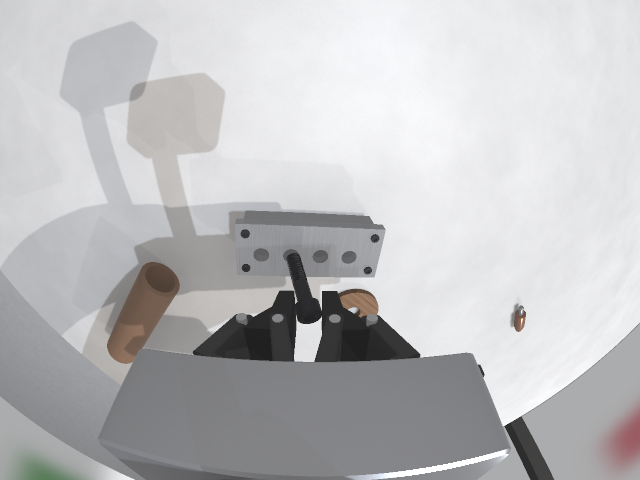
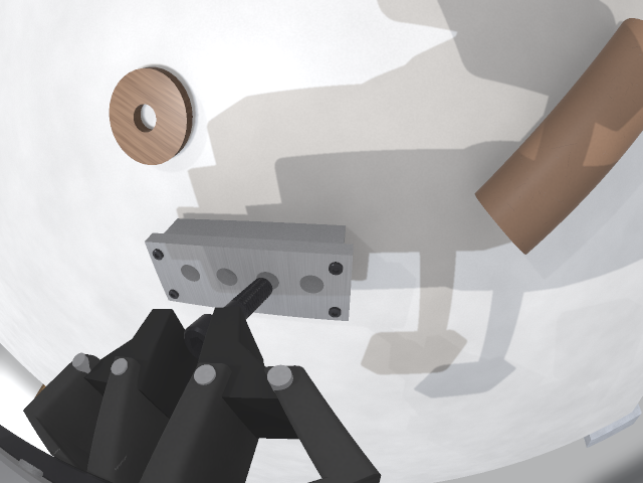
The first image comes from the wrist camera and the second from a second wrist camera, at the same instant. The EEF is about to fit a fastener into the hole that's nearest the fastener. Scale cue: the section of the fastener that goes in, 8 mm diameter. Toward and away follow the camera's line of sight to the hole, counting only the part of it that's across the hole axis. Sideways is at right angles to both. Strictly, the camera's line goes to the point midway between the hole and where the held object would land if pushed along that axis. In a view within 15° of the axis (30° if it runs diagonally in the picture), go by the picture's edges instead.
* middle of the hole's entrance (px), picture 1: [291, 255]
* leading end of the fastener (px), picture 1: [293, 257]
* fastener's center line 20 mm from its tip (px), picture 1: [301, 286]
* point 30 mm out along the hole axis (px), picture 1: [293, 289]
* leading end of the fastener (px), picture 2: [263, 286]
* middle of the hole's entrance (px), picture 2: [267, 280]
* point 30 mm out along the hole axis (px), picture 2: [243, 345]
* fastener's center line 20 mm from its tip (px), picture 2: [235, 313]
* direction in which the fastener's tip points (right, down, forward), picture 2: [0.30, -0.30, 0.90]
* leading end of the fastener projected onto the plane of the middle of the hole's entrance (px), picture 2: [265, 282]
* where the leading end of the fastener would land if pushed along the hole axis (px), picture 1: [292, 254]

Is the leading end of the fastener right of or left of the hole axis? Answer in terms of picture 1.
right

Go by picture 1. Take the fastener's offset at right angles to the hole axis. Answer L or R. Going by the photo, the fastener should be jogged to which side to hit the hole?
L

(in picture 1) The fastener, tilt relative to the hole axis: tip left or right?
left

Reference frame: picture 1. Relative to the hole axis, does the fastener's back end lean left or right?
right

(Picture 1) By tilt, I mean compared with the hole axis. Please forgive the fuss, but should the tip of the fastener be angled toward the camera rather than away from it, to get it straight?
No

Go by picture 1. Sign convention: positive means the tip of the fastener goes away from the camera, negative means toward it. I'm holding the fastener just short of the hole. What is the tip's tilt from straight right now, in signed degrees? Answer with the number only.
-17
